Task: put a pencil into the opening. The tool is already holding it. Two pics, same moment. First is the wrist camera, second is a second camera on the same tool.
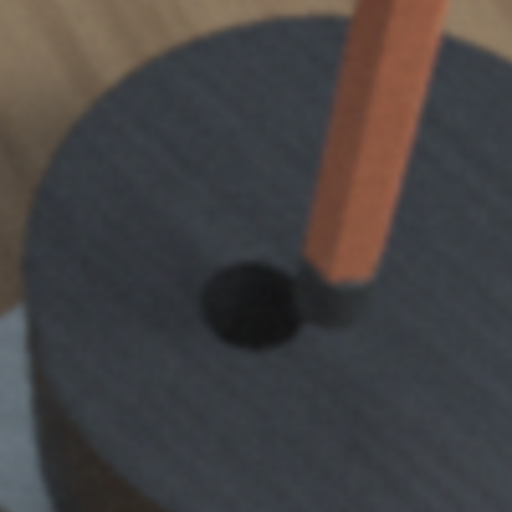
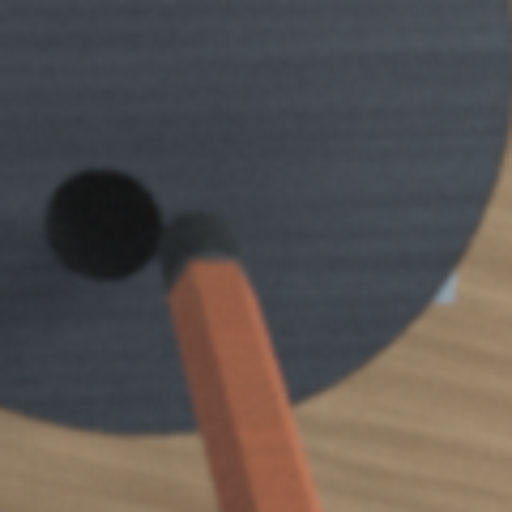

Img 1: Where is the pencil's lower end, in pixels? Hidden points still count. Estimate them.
(330, 301)
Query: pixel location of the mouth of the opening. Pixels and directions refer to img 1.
(253, 306)
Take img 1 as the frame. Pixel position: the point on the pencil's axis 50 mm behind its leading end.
(395, 27)
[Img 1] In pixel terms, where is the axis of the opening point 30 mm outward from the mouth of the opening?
(269, 147)
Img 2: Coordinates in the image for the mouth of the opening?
(104, 226)
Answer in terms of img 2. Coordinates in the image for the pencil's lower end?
(197, 246)
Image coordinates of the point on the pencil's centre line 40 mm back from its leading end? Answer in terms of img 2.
(255, 454)
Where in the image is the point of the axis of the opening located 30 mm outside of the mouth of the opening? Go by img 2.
(108, 358)
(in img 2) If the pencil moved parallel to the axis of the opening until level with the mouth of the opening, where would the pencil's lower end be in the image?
(192, 207)
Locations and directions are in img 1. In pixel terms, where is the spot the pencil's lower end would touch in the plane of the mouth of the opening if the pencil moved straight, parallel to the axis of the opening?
(323, 348)
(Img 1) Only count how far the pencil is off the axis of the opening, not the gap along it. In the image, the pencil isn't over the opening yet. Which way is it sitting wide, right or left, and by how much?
Right, 8.3 mm
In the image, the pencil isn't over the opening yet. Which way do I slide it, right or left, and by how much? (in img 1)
Left, 8.3 mm
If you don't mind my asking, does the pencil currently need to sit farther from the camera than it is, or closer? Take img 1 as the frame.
farther
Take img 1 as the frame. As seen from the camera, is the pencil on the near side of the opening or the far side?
near
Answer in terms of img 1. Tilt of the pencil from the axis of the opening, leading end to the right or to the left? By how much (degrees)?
left, 2 deg
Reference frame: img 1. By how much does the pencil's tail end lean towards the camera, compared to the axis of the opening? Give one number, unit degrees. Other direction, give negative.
4
